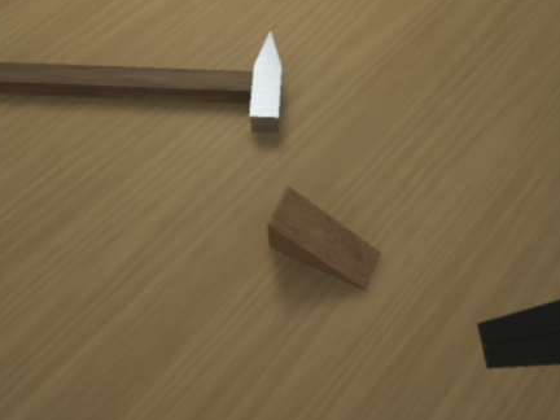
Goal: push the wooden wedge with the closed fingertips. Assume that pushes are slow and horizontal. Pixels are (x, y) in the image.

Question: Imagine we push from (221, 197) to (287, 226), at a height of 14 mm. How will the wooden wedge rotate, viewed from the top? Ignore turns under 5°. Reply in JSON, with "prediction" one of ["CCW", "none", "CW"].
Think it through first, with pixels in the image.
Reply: In the image, it goes mostly right.
The center of mass is at (312, 237).
The push's line passes through the center of mass.
Pushing right, through the center of mass, slides it with almost no turn.
Answer: {"prediction": "none"}
